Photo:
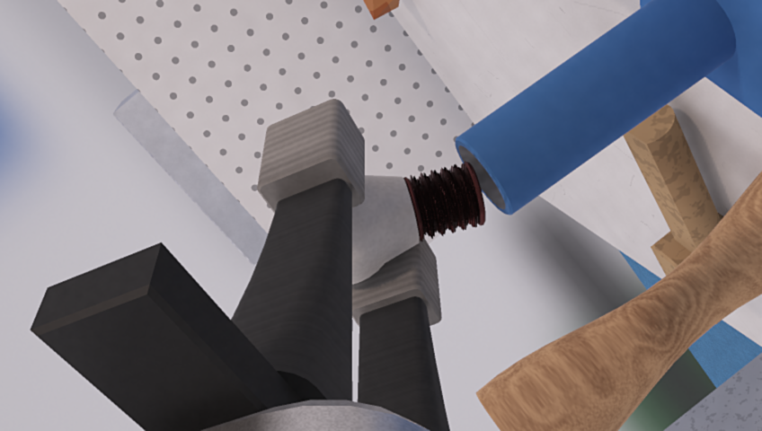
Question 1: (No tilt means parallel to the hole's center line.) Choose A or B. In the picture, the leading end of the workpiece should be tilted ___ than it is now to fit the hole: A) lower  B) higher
B
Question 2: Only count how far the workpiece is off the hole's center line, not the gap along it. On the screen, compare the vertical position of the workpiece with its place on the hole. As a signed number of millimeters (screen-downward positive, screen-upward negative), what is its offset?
+2 mm
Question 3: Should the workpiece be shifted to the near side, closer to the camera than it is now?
Yes
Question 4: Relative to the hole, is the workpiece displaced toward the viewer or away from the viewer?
Away from the viewer
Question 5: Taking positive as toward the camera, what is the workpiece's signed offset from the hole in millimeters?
-1 mm
